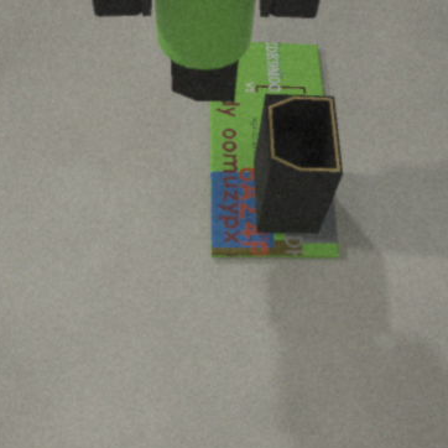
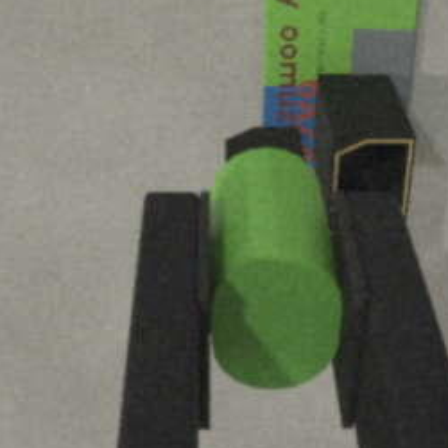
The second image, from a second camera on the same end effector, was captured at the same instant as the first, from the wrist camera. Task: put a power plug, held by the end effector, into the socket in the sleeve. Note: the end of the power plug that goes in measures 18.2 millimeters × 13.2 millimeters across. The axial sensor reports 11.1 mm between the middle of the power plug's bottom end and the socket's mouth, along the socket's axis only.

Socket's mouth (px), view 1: [303, 132]
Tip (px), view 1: [203, 68]
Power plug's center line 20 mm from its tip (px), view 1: [204, 6]
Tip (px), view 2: [260, 170]
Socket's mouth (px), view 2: [371, 184]
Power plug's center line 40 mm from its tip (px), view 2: [273, 297]
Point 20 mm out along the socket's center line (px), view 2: [386, 237]
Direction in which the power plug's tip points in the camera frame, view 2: [-0.01, -0.49, 0.87]
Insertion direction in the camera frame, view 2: [-0.01, -0.49, 0.87]
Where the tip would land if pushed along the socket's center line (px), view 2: [258, 143]
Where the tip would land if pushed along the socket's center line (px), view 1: [202, 98]
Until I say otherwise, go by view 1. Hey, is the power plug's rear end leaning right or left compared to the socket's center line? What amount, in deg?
0 deg
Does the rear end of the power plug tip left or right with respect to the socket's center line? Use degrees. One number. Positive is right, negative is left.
0
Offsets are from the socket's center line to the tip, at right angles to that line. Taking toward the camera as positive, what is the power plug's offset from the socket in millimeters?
-5 mm
